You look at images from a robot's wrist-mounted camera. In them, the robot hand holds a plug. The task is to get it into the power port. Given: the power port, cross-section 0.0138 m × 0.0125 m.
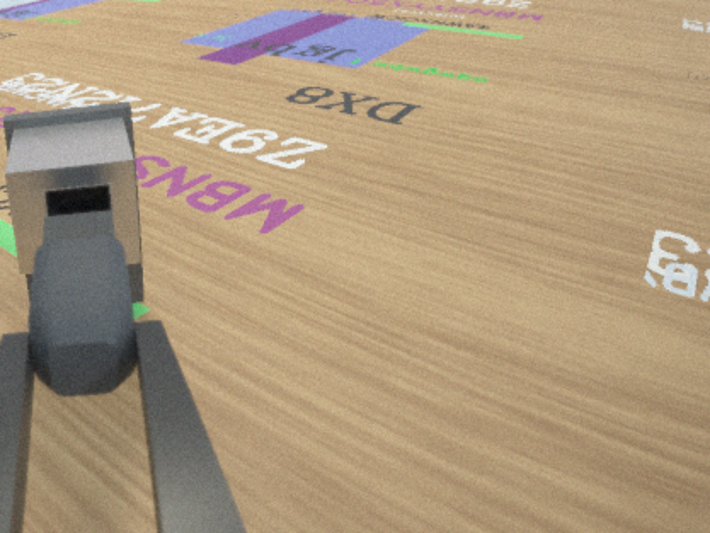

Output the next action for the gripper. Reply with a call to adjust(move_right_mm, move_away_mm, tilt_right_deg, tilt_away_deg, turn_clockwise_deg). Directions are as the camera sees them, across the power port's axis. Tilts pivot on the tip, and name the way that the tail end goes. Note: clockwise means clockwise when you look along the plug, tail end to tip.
adjust(0.0, 0.1, 0, 0, 0)
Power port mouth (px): (79, 214)
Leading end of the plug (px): (80, 239)
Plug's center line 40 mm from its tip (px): (83, 370)
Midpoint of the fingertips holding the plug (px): (83, 344)
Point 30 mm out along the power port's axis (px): (82, 291)
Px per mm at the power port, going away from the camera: 4.1
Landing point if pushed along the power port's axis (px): (79, 213)
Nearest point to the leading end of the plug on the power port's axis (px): (80, 239)
